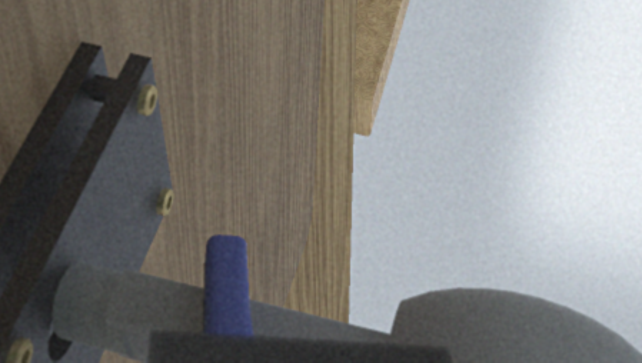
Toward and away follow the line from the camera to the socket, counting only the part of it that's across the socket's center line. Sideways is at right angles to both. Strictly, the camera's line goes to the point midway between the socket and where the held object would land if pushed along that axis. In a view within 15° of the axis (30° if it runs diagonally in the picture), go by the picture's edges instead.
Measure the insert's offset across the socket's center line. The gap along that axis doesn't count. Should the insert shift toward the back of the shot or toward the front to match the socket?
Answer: Toward the back
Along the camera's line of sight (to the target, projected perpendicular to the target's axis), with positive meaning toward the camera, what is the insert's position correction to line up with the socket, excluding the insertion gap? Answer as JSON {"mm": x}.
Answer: {"mm": -4.1}
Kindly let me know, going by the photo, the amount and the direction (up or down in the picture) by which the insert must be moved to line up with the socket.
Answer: Down, 3.2 mm
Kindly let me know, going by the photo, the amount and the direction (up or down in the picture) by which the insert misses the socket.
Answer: Up, 3.2 mm
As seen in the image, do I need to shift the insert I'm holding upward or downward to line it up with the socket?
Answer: downward
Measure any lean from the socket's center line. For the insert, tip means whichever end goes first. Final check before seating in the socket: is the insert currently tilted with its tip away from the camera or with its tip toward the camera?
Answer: It is tilted with its tip 3° away from the camera.
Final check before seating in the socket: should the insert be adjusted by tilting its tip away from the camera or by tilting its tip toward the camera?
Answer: It should be adjusted by tilting its tip 3° toward the camera.
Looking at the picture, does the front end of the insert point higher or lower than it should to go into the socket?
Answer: lower
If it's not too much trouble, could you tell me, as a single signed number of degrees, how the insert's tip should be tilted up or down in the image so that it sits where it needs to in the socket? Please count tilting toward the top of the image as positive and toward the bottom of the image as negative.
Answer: +2°
